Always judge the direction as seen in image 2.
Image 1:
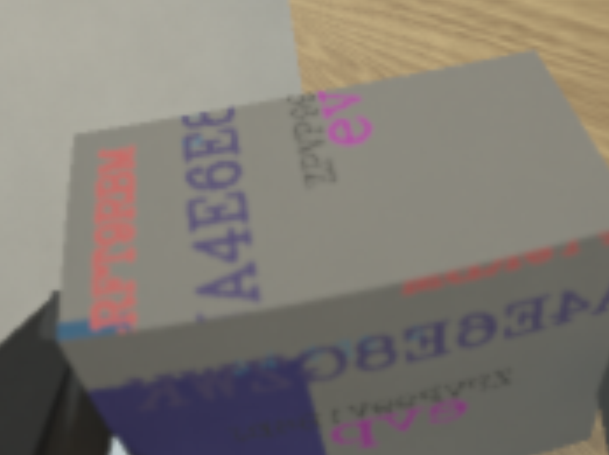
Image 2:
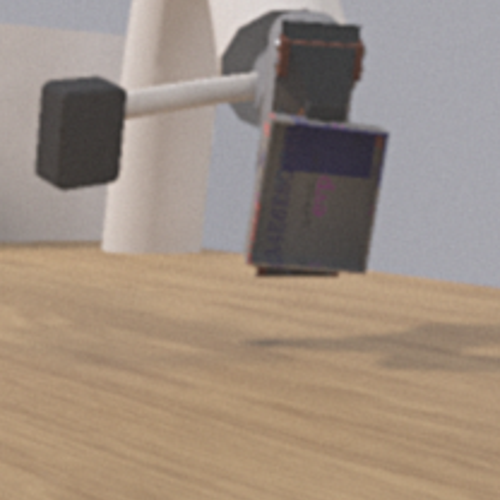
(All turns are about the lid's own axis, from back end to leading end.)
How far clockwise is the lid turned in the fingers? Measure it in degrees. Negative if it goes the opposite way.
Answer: 4

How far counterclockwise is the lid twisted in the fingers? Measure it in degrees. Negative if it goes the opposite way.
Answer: -4
